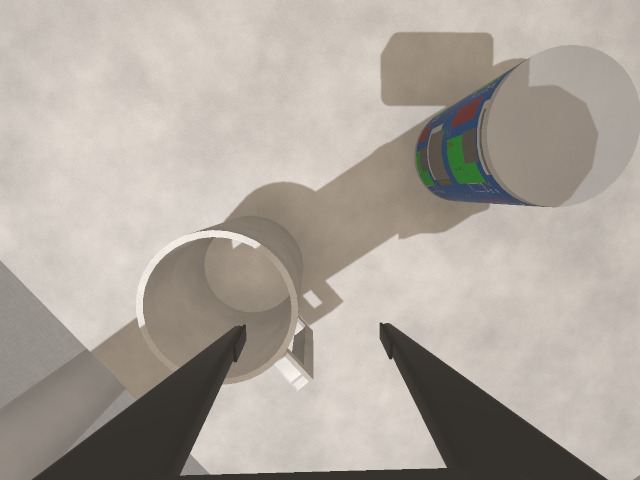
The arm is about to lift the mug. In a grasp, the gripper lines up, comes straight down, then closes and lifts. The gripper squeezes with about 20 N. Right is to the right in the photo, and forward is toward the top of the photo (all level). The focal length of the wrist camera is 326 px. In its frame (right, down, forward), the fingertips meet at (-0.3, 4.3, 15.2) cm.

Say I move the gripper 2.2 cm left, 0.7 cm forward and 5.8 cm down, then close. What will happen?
It's held firmly, and lifts cleanly.

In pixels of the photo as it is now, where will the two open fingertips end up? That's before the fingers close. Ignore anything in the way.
(229, 284) and (327, 282)

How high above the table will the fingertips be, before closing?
6.5 cm

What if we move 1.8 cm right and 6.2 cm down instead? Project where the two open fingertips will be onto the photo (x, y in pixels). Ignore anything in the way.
(292, 291) and (386, 290)

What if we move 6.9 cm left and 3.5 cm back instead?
(102, 403) and (234, 400)

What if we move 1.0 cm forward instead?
(245, 312) and (379, 310)

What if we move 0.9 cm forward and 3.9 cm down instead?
(259, 288) and (366, 287)

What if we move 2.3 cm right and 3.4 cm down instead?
(298, 306) and (406, 305)

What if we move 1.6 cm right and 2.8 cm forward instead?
(279, 273) and (415, 271)

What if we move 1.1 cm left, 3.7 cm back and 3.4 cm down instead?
(241, 367) and (347, 365)

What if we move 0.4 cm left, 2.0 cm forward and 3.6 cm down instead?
(251, 271) and (360, 270)
